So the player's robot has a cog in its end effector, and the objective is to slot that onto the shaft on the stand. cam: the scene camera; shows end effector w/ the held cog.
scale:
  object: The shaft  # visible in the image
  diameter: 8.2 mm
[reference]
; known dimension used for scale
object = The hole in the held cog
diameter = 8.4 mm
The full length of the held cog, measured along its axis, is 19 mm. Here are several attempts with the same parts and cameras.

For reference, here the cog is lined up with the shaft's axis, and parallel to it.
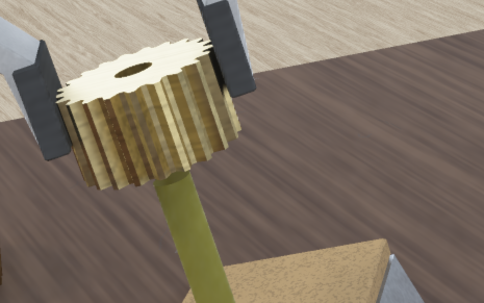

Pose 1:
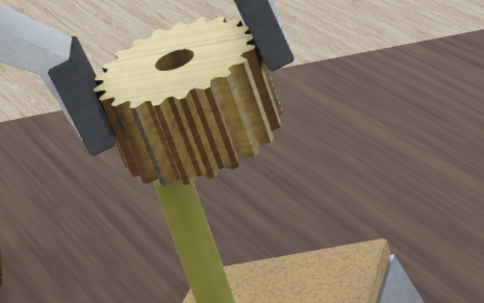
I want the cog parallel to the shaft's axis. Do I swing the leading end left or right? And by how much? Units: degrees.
left, 2°

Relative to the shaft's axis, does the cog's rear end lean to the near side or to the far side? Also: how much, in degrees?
near side, 12°

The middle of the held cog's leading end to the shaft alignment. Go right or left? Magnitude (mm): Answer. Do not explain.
left, 9 mm

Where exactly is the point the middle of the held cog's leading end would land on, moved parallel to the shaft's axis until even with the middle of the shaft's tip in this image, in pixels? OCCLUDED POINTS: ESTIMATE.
(212,164)

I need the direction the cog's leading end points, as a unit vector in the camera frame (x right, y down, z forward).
[0.30, 0.84, 0.45]

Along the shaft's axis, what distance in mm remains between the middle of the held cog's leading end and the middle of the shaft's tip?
7 mm

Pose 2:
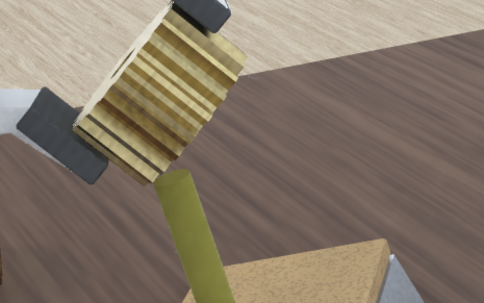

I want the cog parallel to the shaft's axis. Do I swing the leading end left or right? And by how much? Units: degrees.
left, 32°

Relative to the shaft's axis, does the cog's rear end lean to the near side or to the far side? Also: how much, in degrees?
far side, 7°

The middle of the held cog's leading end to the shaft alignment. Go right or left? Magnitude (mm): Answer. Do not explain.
left, 9 mm

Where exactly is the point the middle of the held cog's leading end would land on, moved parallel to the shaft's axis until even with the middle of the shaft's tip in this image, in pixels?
(210,166)

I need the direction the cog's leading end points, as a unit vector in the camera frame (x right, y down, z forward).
[0.78, 0.62, 0.13]

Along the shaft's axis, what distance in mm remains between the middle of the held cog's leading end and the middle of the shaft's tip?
11 mm

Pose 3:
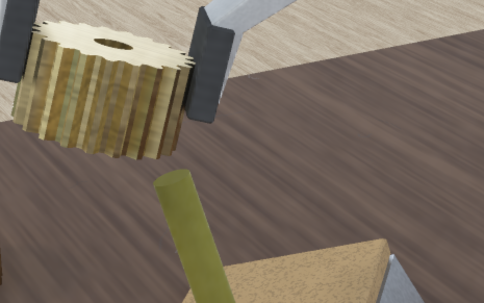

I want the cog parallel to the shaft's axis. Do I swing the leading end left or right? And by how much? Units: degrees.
right, 31°

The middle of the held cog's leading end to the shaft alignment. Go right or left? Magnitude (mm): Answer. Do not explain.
right, 12 mm

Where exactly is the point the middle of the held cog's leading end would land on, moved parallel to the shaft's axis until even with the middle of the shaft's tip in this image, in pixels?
(118,196)

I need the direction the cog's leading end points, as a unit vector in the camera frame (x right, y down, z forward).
[-0.23, 0.95, 0.19]

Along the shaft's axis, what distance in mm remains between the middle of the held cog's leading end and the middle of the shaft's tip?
15 mm

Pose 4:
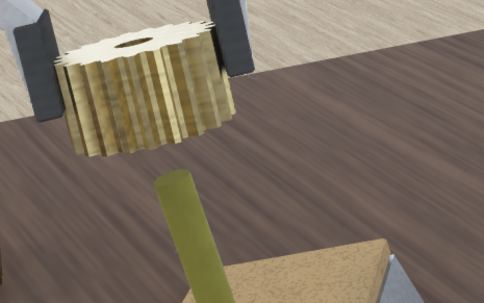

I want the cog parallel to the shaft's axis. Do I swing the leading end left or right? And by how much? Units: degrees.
right, 6°

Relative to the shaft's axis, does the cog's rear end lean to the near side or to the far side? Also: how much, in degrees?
far side, 4°

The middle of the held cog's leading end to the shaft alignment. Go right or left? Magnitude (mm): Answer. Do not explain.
0 mm

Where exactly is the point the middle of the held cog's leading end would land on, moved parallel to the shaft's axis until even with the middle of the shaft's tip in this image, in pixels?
(171,177)

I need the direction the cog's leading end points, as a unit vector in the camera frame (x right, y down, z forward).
[0.22, 0.96, 0.18]

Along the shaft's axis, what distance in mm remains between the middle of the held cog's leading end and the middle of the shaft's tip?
11 mm
